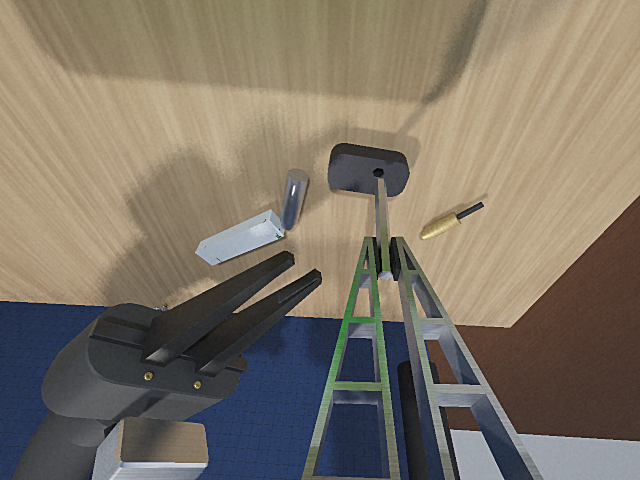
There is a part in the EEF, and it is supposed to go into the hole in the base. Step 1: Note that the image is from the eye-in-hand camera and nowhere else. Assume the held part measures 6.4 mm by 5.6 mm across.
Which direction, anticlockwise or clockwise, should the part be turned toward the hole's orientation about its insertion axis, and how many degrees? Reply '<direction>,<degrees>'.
clockwise,9
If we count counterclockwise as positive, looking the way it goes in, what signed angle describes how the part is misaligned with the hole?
9°
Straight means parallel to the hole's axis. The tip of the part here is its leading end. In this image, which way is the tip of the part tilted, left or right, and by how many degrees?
Right, 2 degrees
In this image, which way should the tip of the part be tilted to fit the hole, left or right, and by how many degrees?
Left, 2 degrees
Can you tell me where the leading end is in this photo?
(380, 182)
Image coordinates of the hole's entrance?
(378, 173)
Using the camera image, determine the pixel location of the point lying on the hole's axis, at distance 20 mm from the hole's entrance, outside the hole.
(381, 193)
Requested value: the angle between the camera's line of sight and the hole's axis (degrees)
33
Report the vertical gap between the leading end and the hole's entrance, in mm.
10.4
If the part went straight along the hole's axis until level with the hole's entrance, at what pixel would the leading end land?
(378, 172)
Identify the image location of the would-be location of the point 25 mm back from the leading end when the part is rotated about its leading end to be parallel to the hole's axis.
(383, 210)
